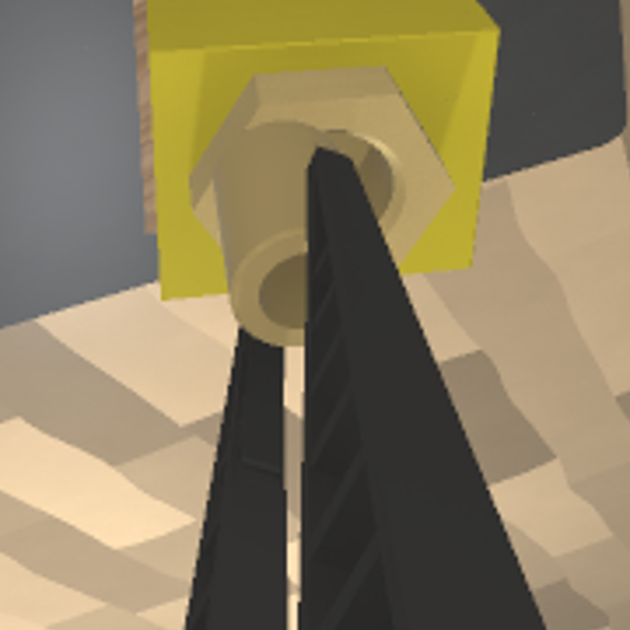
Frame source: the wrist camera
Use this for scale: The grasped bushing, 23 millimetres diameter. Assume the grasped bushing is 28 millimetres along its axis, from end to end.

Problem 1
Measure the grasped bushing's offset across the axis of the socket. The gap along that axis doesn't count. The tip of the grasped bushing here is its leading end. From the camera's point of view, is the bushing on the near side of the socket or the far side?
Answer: The near side.

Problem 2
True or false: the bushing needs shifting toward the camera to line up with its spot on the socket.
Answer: False

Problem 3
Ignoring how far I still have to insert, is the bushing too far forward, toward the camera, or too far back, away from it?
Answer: It's too far forward.

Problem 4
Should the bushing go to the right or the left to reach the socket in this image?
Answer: The right

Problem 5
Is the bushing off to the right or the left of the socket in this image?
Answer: The left

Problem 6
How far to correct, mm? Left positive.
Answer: -7.2 mm
